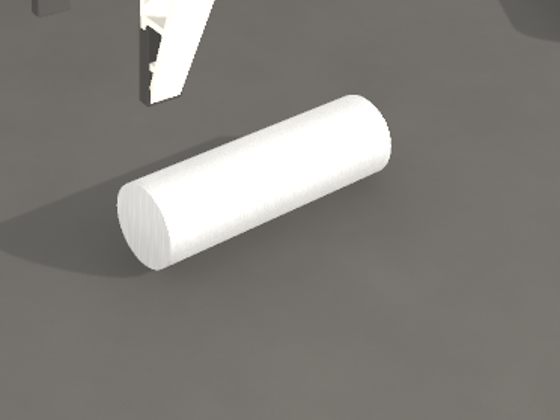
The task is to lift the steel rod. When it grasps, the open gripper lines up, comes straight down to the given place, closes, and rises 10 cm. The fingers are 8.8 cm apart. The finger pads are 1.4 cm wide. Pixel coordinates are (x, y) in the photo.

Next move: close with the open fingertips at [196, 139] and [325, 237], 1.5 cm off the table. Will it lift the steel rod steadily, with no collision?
Yes.
